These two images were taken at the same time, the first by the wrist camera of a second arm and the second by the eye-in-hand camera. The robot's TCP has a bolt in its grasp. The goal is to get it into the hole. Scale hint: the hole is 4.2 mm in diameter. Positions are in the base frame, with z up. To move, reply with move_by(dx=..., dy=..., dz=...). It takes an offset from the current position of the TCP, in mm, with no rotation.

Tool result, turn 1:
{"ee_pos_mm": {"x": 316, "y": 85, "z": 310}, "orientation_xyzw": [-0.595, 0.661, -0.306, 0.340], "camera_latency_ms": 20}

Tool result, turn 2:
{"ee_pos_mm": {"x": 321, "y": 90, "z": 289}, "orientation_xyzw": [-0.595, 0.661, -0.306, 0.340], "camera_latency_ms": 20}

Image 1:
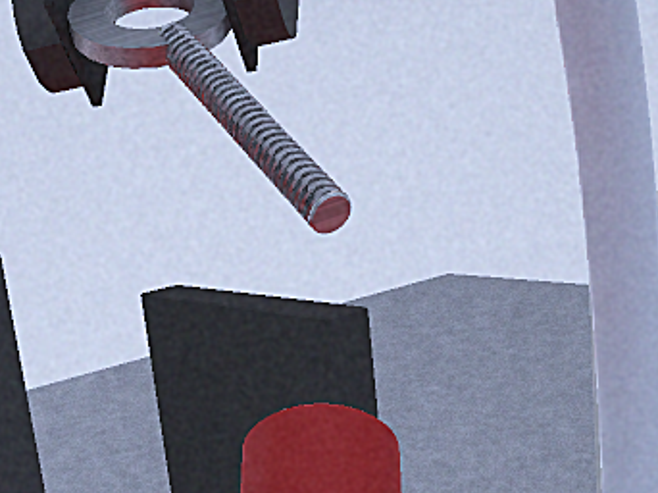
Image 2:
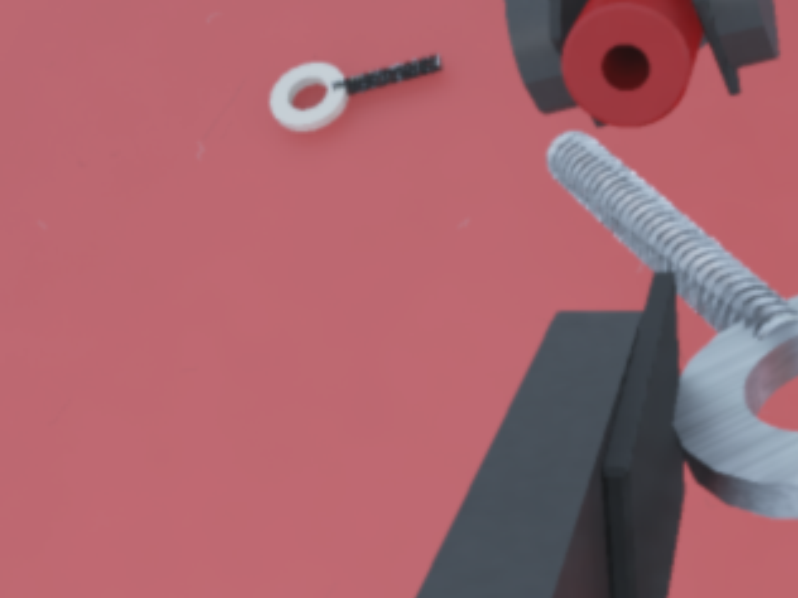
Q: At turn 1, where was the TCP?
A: {"x": 316, "y": 85, "z": 310}
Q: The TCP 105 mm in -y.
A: move_by(dx=0, dy=-105, dz=0)
